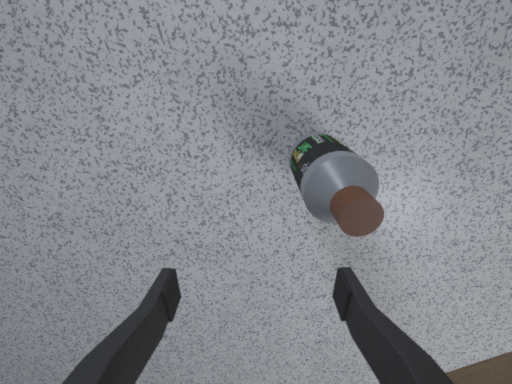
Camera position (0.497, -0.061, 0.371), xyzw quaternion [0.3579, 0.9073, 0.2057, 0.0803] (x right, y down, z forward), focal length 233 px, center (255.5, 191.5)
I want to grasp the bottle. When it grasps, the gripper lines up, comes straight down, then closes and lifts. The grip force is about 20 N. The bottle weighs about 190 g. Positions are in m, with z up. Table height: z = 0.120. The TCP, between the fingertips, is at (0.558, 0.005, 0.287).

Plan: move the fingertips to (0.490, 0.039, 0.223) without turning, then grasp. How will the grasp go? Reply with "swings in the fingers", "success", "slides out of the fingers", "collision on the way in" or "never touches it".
success

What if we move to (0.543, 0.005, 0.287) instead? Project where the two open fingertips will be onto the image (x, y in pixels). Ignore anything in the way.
(198, 267) and (360, 266)

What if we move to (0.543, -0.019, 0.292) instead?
(151, 243) and (333, 242)

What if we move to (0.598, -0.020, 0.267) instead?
(111, 267) and (242, 266)

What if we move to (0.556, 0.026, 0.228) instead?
(225, 235) and (328, 234)

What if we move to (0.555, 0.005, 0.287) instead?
(182, 279) and (339, 279)

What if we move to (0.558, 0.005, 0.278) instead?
(183, 269) and (329, 268)
